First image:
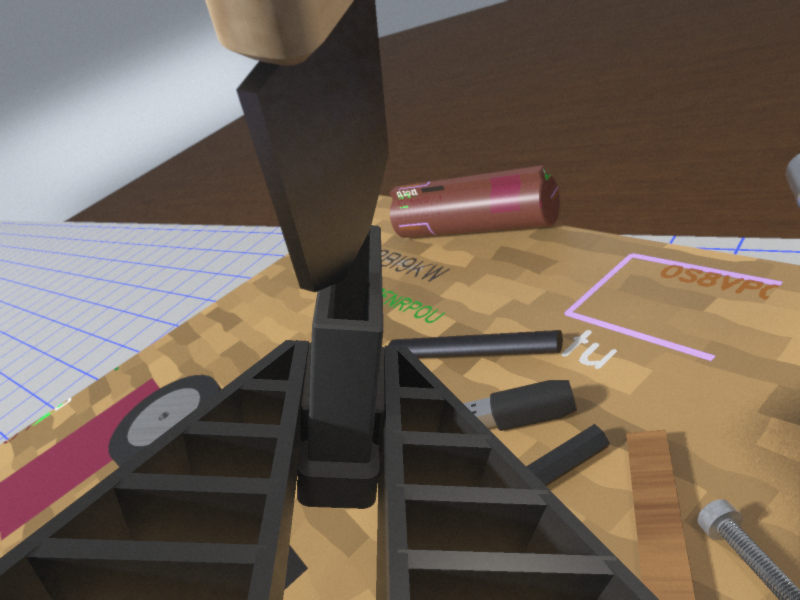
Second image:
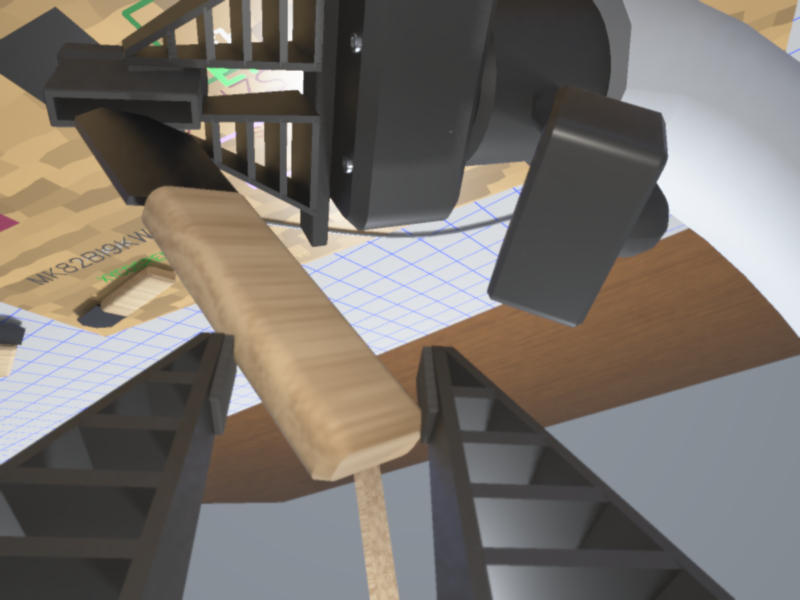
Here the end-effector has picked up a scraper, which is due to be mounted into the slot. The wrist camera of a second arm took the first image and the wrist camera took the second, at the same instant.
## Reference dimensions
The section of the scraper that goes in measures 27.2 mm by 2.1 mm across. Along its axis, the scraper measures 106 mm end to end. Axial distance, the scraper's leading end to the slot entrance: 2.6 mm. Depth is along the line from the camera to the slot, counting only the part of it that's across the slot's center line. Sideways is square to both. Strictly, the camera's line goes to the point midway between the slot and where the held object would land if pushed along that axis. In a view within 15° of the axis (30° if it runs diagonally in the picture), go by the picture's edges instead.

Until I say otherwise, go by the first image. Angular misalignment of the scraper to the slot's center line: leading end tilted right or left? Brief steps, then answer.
Leading end at (354, 251)
30 mm back along its center line: (323, 81)
If it were straight, that would be at (369, 39)
The difference has a component of 39.9 px left
At about 8.42 px/mm, that's 39.9 / 8.42 = 4.7 mm
Its tail end leans asin(4.7 / 30) = 9° that way, so its leading end points right
Answer: right
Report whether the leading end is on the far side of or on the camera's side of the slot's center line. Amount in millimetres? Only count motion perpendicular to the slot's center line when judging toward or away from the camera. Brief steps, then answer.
The first image: leading end at (354, 251), slot at (352, 266)
The second image: leading end at (123, 113), slot at (125, 110)
Let g be the gap along the axis, d the offset away from the first image's camera, and s the offset to the right in the first image
s ≈ 0.3 mm
In the first image it looks 2.3 mm out along the axis: 0.89 g + 0.46 d = 2.3
In the second image it looks -0.1 mm across the axis (right is positive): -0.92 d - 0.39 s = -0.1
Solving: g = 2.6 mm, d = 0.0 mm
Answer: 0.0 mm
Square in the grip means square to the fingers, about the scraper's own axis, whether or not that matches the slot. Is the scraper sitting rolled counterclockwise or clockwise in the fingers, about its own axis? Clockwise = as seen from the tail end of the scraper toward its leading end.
clockwise
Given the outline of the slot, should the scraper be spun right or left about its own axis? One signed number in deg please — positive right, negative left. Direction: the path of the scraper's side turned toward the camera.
22
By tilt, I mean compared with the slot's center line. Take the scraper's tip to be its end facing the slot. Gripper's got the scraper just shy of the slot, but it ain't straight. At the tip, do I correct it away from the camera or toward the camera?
Toward
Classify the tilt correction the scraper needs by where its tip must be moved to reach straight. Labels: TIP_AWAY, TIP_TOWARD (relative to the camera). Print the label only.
TIP_TOWARD
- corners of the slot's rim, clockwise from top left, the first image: (338, 225), (370, 228), (369, 321), (327, 318)
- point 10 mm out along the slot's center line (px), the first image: (356, 206)
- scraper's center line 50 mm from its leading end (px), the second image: (217, 238)
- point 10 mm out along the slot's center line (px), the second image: (120, 126)
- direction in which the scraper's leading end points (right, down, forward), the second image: [-0.59, -0.65, 0.48]
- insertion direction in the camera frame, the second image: [-0.23, -0.61, 0.76]
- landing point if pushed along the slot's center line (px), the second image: (125, 109)
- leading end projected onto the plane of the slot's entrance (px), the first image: (353, 267)
